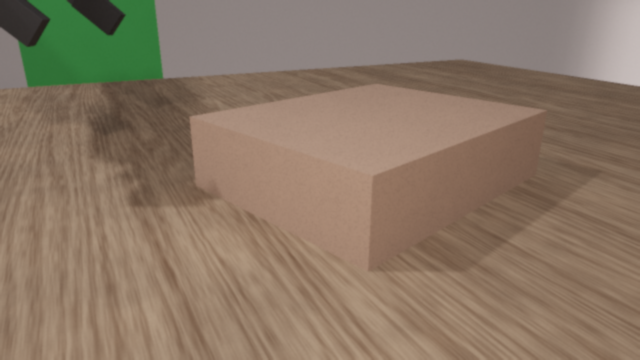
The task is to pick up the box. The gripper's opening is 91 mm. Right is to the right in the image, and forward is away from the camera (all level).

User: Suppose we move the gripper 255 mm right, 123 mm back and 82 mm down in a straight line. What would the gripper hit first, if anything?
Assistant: The box
